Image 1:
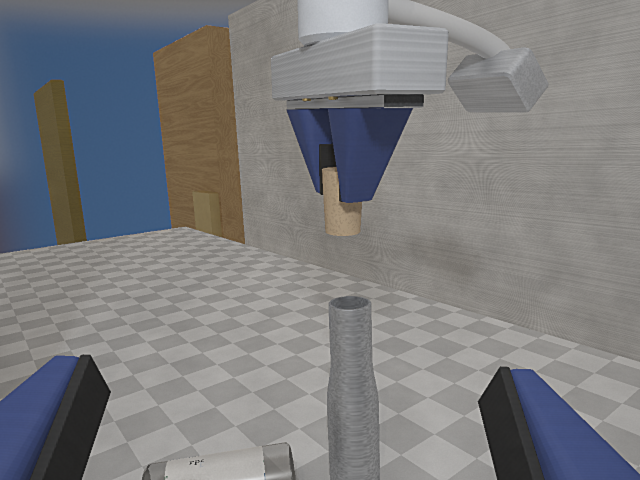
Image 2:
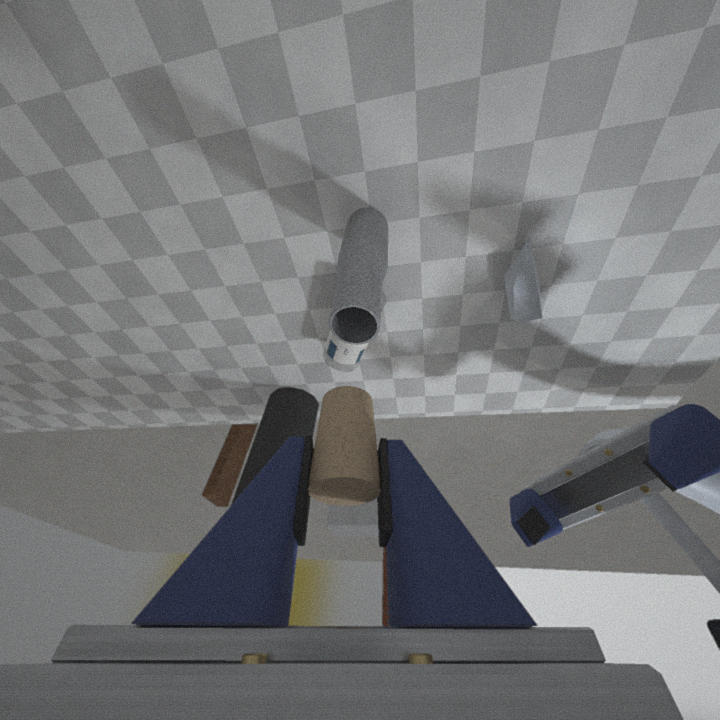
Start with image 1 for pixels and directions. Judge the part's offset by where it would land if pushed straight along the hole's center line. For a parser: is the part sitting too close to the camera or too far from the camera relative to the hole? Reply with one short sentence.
It is too close to the camera.
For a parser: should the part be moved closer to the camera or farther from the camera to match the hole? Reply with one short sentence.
It should be moved farther from the camera.
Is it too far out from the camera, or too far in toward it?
Too far in toward the camera, 2.7 mm.
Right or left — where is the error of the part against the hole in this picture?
Left
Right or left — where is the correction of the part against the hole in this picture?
Right
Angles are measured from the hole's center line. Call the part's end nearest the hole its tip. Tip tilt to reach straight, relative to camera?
3.6° toward the camera.
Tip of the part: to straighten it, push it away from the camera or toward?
Toward
